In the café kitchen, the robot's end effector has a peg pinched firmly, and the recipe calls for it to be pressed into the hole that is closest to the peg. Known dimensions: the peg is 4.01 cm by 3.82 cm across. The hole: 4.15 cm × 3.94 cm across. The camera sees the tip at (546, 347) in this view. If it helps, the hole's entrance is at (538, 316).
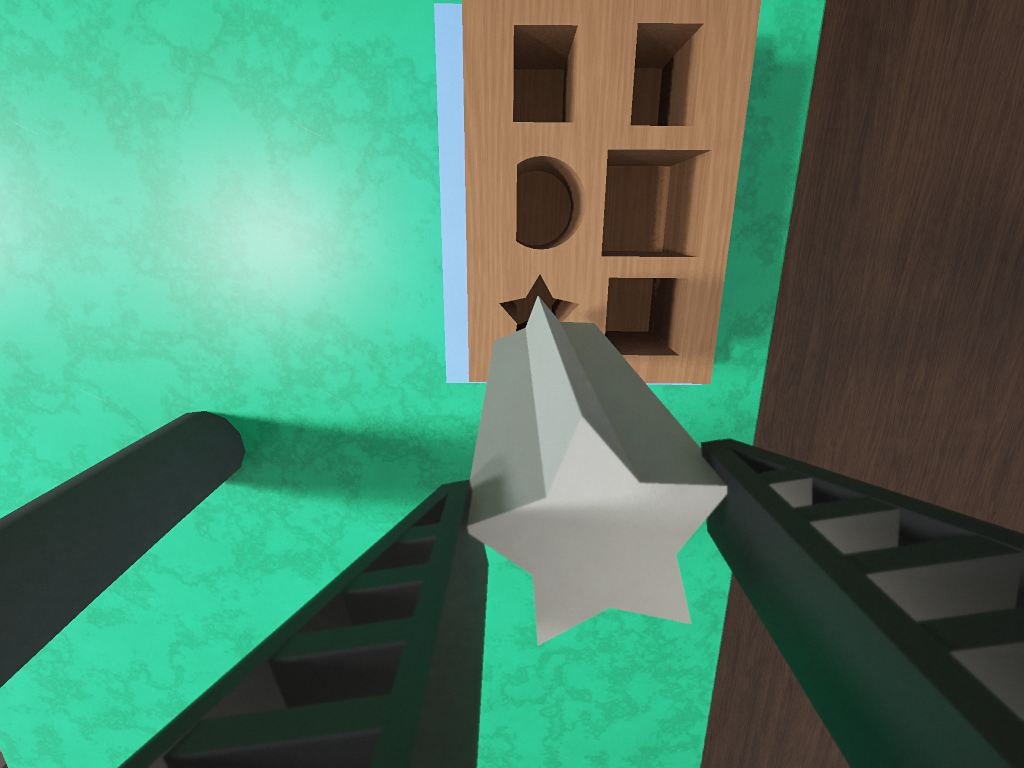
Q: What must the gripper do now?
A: Turn the peg 11° clockwise, as seen from its rear end. Move the peg 1.7 mm toward the top of the picture. Then guide it straight in.
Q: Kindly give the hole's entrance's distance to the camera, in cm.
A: 26.2 cm
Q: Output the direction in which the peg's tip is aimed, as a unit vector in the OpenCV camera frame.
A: [0.00, -0.30, 0.95]
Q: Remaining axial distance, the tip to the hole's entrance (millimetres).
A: Can't tell exactly from nearly end-on: probably 53 to 80 mm. A side view would help.
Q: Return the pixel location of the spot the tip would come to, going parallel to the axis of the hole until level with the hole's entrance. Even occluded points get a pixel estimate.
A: (538, 319)
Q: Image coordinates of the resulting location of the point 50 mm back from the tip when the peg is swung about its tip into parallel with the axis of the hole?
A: (556, 385)
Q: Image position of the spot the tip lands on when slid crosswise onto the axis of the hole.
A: (546, 343)
